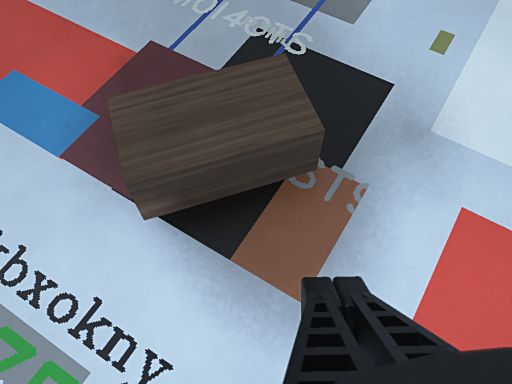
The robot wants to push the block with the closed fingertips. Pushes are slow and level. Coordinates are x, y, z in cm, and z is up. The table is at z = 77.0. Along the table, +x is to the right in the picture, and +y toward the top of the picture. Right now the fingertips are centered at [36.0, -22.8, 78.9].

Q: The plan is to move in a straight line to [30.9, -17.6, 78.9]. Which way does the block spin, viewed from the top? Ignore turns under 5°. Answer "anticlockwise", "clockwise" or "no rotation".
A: clockwise

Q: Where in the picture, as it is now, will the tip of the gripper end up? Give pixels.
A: [175, 157]

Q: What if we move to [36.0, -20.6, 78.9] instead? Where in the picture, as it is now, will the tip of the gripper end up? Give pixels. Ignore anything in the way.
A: [325, 231]

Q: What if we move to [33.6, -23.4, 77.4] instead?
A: [251, 329]
